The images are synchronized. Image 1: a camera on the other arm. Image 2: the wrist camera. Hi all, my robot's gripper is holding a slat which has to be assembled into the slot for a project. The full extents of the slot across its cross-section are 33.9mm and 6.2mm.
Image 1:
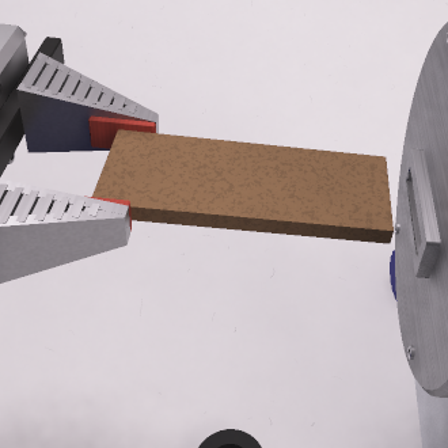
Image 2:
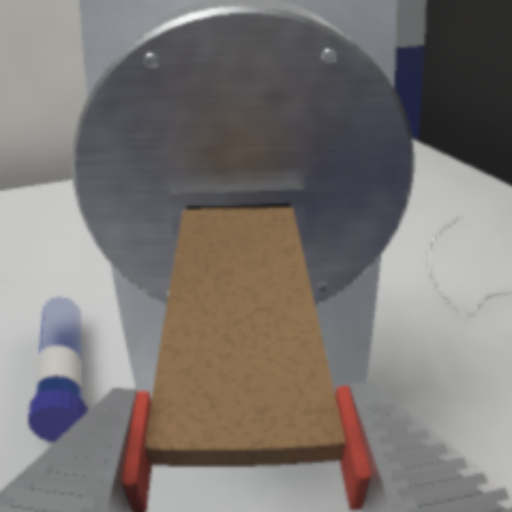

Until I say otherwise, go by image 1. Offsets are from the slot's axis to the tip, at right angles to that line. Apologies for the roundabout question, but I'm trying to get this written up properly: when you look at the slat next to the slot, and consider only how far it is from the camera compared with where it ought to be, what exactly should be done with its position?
Move it farther from the camera

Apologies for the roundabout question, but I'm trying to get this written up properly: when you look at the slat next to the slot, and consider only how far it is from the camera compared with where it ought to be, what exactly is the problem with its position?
It's too close to the camera

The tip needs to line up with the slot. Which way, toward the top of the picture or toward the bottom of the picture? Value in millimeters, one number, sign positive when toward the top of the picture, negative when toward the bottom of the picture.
-3

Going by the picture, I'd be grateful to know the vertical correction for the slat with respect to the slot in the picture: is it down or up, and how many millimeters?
Down, 3 mm

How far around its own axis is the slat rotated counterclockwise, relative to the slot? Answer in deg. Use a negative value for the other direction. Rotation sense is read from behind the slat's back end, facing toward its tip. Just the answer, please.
-0.9

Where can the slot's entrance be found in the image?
(413, 208)

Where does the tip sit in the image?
(388, 198)

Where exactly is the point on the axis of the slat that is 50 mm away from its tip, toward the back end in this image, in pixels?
(230, 182)

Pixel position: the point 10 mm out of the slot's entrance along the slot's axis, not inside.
(382, 206)

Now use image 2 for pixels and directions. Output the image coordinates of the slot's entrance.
(237, 214)

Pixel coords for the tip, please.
(238, 216)

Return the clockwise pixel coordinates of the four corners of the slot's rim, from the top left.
(184, 206), (290, 203), (290, 220), (186, 223)

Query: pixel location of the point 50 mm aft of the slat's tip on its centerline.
(240, 321)

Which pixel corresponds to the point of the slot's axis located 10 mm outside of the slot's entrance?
(238, 229)

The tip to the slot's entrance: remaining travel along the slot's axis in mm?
9 mm

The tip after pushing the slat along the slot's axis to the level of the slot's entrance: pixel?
(237, 203)

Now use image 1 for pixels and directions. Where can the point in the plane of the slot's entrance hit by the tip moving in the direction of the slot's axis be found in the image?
(415, 200)
